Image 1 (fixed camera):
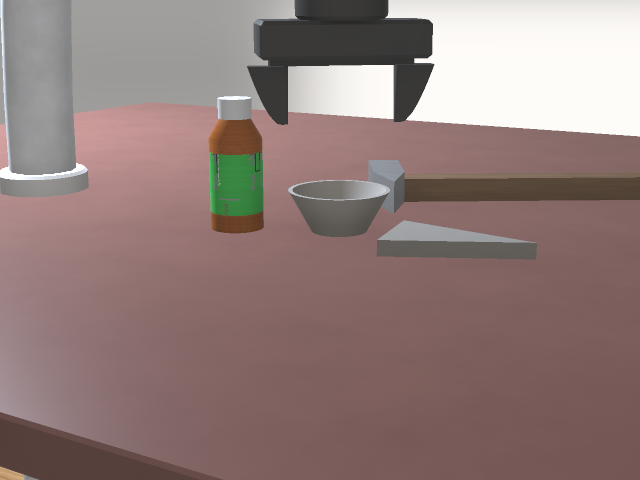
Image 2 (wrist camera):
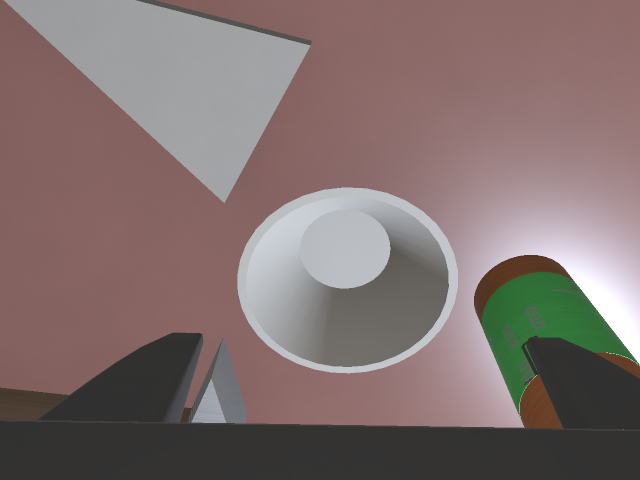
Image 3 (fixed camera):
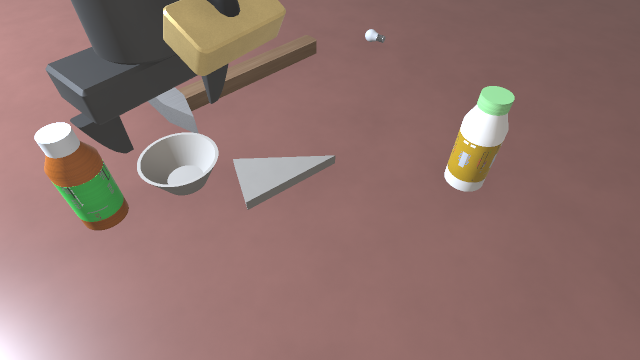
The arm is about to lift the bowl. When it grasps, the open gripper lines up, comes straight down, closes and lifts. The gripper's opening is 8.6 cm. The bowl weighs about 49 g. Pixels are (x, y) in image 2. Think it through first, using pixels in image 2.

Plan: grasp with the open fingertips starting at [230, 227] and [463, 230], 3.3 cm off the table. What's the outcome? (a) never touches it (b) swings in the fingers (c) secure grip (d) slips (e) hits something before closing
Way in: clear.
The fingers overlap it by 0.2 cm from their tips.
They meet a corner or a slope.
That's too steep for friction to hold.
Answer: d
